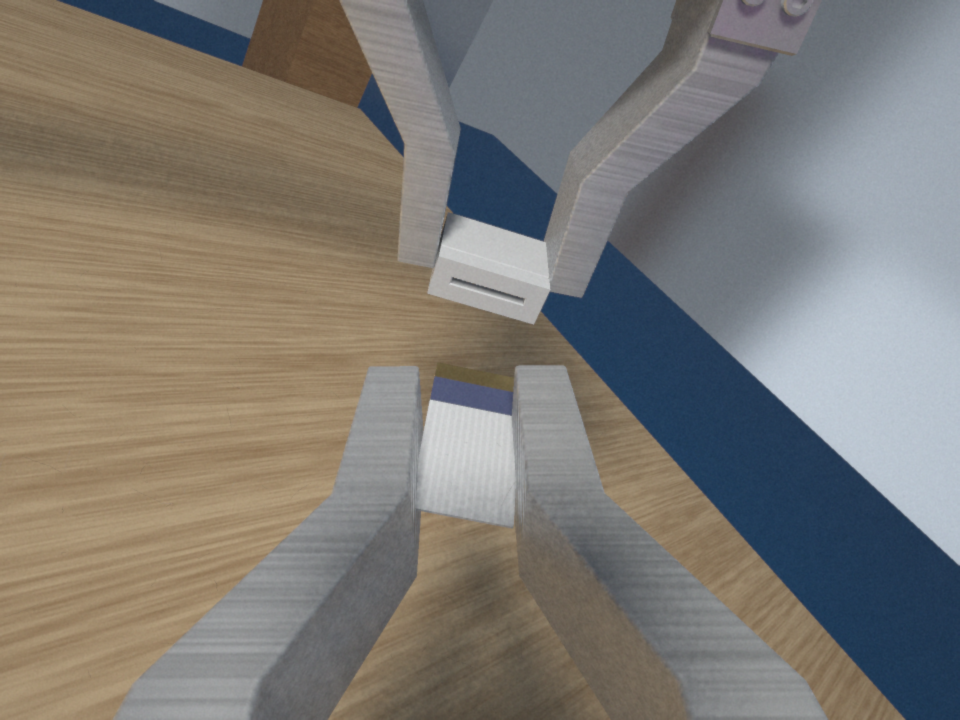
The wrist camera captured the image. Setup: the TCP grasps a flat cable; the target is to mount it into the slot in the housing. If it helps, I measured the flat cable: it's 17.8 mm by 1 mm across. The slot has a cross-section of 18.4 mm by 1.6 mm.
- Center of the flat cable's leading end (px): [479, 372]
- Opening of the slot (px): [488, 291]
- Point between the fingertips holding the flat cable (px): [467, 412]
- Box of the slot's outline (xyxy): [450, 277, 525, 304]
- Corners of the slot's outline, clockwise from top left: [452, 277], [525, 299], [522, 304], [450, 283]
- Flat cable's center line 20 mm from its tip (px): [469, 451]
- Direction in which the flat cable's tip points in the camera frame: [0.11, -0.71, 0.70]
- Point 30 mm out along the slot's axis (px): [482, 372]
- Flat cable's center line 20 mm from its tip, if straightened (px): [474, 444]
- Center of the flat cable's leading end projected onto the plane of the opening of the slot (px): [485, 297]
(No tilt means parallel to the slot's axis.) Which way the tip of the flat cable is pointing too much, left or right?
It points too much to the right.
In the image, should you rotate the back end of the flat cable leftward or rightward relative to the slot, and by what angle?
Rightward, 2°
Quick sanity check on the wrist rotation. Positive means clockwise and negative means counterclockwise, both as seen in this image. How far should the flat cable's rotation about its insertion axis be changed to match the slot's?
6°
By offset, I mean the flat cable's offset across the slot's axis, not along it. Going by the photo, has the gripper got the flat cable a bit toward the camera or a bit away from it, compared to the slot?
A bit away from the camera, 1.8 mm.
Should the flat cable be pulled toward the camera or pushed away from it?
pulled
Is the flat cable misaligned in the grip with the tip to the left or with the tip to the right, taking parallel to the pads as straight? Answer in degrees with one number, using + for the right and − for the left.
6
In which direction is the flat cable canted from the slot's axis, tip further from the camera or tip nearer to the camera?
Nearer
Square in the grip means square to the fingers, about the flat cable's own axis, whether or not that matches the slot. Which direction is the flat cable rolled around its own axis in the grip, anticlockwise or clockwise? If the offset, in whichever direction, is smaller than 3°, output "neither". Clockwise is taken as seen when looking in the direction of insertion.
Clockwise
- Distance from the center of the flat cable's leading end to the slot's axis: 1.9 mm
